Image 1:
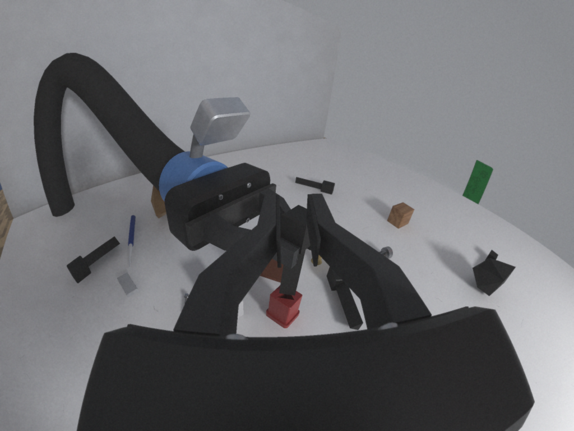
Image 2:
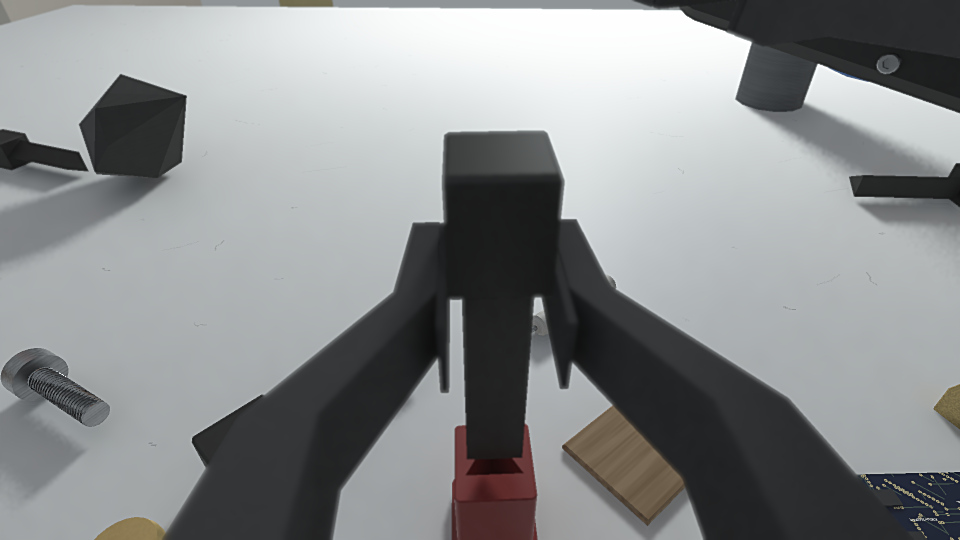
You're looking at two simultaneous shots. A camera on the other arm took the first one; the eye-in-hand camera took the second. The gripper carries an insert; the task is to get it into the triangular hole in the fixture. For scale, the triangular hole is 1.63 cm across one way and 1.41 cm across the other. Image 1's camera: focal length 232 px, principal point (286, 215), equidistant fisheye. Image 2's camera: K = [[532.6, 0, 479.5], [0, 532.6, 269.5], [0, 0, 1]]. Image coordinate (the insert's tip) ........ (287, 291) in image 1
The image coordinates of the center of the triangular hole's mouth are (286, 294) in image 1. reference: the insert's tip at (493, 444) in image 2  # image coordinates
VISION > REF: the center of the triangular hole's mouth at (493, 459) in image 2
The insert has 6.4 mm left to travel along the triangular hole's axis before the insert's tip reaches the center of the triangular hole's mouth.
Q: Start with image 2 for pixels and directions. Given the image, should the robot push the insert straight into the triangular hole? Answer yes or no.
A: Yes. It's lined up and straight, so slide it straight in.
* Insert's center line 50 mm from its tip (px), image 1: (294, 252)
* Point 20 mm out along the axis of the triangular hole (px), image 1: (289, 281)
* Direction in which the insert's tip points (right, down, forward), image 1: [-0.12, 0.84, 0.54]
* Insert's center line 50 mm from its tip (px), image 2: (496, 306)
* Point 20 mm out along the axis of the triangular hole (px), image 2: (493, 414)
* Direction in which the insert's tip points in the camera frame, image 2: [0.00, 0.80, 0.60]
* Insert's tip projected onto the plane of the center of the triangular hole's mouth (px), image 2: (493, 458)
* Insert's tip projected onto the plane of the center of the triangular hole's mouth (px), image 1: (286, 295)
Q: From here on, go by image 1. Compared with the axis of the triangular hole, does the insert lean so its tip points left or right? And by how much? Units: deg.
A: Right, 0.2°
